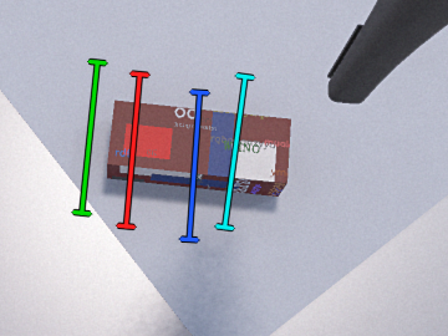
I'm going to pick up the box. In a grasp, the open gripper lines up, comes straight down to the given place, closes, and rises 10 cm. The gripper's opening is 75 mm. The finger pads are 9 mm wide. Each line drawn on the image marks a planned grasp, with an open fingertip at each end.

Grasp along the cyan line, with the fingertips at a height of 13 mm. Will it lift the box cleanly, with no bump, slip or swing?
Yes
